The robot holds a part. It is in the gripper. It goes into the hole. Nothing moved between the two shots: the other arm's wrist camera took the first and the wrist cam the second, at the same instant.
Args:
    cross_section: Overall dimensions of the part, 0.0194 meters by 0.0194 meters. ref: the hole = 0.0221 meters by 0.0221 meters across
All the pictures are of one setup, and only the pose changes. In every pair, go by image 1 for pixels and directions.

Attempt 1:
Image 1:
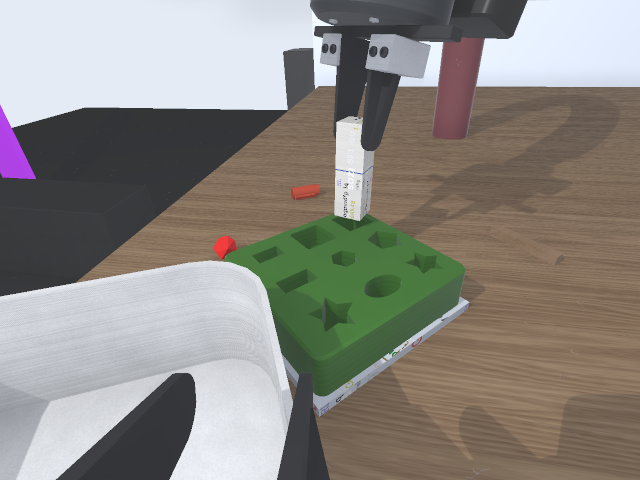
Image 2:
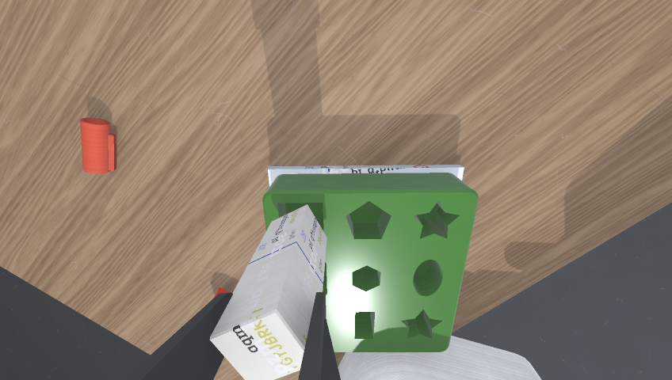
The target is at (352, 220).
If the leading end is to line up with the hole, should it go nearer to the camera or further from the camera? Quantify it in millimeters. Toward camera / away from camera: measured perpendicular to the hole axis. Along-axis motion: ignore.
0.0 mm
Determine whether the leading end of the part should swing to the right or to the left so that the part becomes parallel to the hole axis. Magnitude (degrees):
2° right
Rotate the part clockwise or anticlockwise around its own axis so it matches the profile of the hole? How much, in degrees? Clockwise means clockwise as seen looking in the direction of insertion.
26° clockwise
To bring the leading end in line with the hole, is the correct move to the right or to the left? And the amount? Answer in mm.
0.0 mm

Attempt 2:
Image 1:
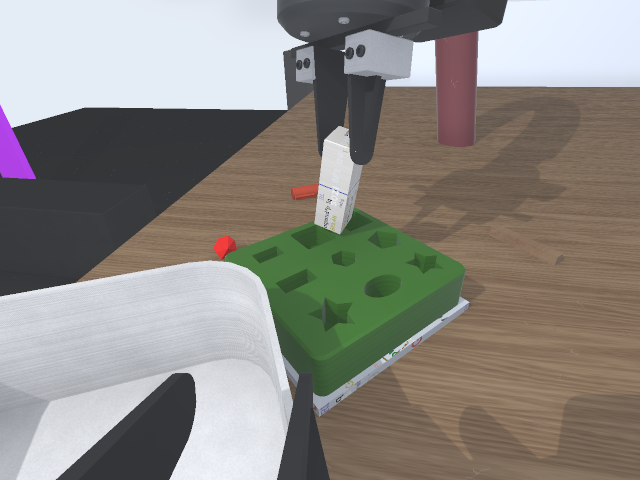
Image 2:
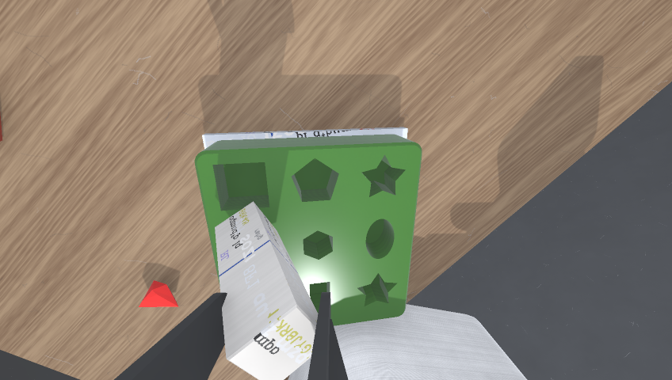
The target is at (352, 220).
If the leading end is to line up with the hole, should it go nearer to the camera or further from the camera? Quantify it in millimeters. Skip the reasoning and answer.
12.0 mm further
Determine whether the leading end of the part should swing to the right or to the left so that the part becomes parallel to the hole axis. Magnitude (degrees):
8° right
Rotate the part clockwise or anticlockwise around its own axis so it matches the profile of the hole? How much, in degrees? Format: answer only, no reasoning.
27° clockwise
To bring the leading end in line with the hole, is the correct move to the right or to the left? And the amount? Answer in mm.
13.6 mm right

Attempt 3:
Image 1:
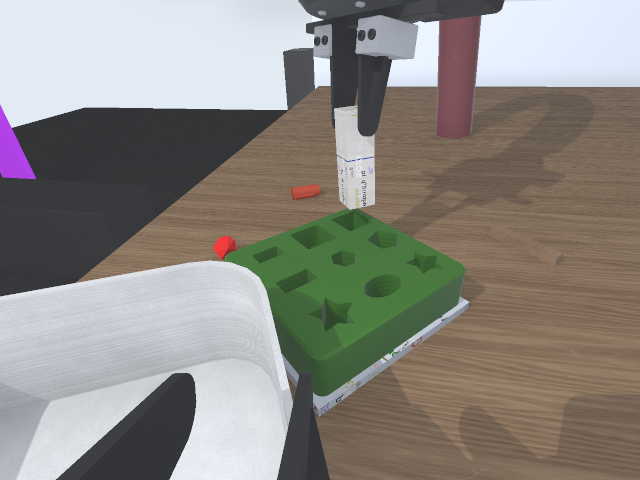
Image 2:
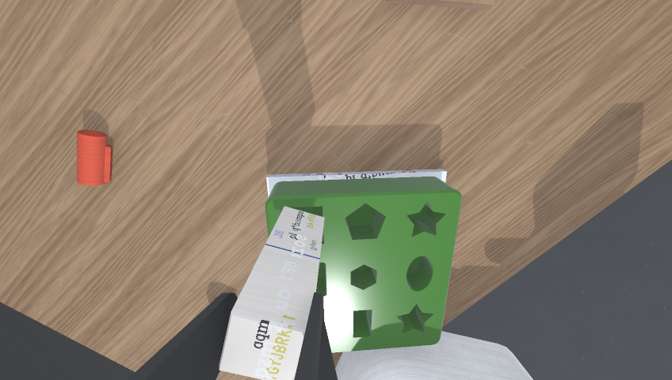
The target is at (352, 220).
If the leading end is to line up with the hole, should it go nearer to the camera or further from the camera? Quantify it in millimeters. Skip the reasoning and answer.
3.7 mm nearer
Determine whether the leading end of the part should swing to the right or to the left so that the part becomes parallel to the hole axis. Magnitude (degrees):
3° left
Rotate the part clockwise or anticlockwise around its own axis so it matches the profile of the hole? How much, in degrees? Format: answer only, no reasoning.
18° anticlockwise
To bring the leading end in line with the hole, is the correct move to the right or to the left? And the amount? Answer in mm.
3.3 mm left

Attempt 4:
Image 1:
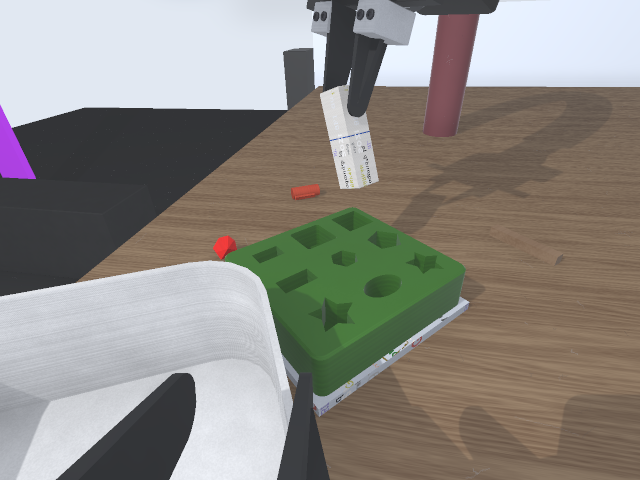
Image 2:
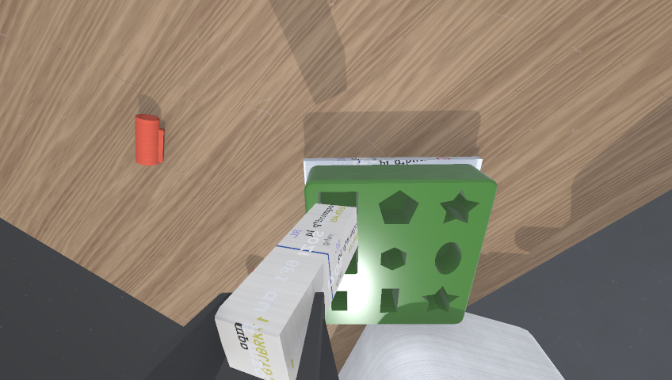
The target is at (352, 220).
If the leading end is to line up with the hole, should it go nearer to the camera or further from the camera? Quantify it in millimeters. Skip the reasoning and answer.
4.7 mm nearer
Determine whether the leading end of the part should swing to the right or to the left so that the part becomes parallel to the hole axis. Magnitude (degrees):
13° left
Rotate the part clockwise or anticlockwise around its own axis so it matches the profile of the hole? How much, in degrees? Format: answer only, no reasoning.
4° clockwise
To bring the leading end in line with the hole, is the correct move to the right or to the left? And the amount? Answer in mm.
4.7 mm left
